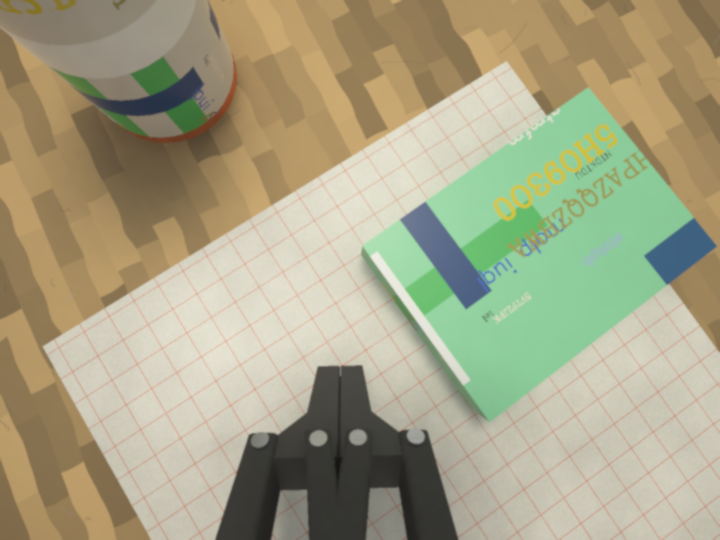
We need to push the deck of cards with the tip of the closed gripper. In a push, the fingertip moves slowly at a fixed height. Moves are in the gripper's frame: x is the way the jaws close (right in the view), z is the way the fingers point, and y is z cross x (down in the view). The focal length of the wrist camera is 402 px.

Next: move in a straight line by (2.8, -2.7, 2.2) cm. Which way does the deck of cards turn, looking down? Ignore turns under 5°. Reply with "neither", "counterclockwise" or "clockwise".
clockwise
